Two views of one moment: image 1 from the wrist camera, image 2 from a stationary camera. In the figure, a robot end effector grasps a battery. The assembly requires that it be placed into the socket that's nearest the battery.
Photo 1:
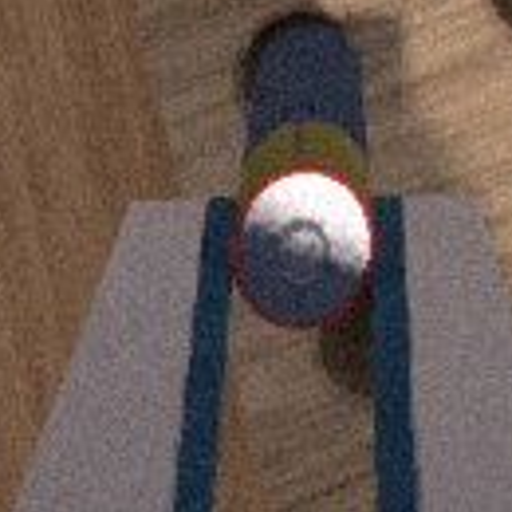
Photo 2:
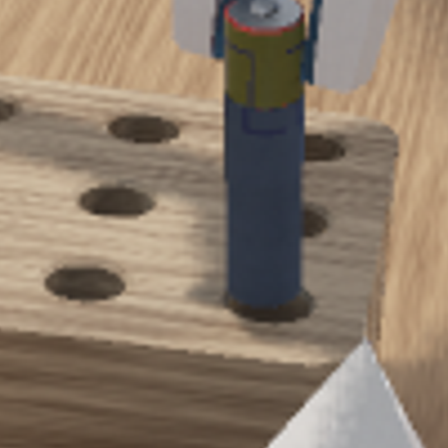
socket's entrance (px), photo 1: (298, 75)
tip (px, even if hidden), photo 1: (308, 83)
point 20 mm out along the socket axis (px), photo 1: (293, 174)
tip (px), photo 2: (263, 286)
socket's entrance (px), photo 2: (269, 300)
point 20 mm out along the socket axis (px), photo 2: (279, 170)
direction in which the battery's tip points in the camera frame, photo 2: [-0.01, 0.85, 0.53]
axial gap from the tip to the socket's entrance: 2 mm
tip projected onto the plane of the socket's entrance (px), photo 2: (262, 298)
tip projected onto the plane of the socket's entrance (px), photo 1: (308, 74)

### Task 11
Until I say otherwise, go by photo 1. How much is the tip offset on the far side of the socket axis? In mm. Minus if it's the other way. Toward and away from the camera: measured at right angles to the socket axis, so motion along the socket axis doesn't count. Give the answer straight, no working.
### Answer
0

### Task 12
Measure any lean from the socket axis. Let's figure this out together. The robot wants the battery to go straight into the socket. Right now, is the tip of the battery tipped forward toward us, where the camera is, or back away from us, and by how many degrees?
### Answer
Back away from us, 9 degrees.

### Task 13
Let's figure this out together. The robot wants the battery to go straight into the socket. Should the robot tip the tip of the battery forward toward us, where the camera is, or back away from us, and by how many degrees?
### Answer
Forward toward us, 9 degrees.

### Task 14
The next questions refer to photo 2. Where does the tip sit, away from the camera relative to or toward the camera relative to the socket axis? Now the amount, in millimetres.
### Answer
0 mm

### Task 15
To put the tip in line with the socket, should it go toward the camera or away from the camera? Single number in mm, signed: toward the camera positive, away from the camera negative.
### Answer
0

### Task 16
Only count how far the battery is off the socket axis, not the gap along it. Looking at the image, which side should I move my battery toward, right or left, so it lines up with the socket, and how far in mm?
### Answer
Right, 1 mm

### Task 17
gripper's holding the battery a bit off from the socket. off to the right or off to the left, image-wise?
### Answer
to the left
